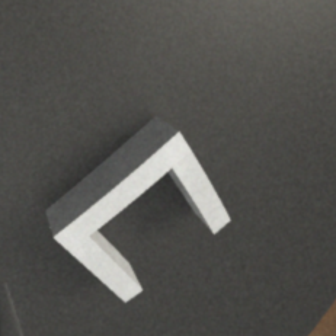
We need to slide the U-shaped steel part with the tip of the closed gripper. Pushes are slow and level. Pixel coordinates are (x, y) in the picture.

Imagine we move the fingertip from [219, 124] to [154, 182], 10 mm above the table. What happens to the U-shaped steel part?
It slides along with almost no turn.
